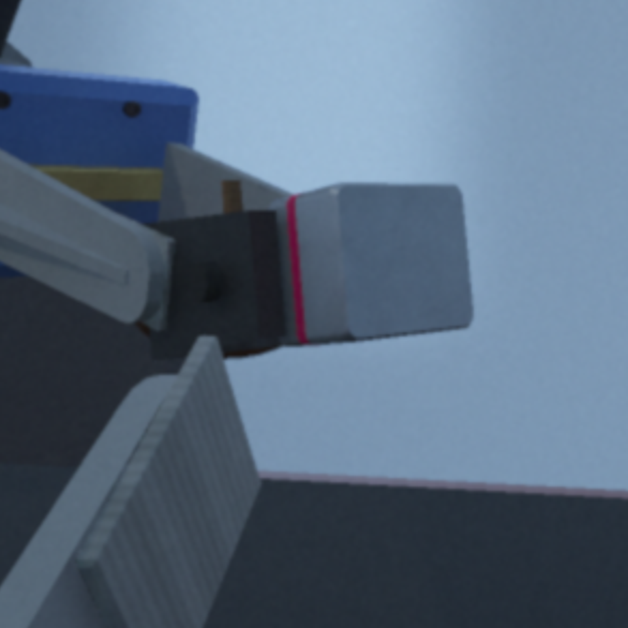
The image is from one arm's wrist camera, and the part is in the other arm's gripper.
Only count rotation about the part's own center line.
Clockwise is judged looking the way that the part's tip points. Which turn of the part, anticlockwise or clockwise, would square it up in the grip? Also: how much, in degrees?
0.0°
